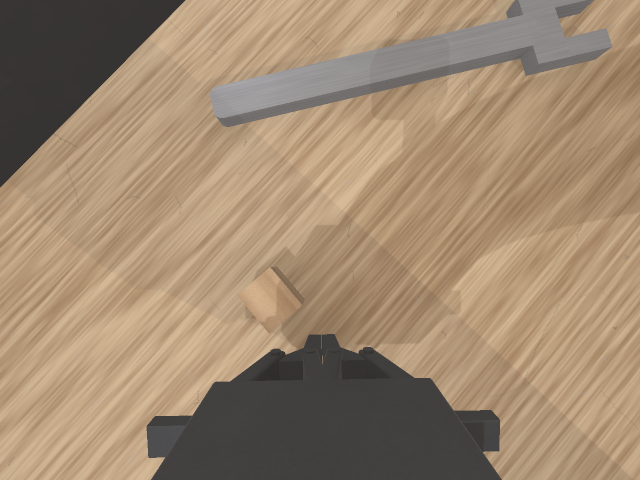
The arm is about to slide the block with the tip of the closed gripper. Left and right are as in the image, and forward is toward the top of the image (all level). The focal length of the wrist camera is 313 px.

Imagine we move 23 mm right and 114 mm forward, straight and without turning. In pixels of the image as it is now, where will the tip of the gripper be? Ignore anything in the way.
(363, 140)

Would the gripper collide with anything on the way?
No.
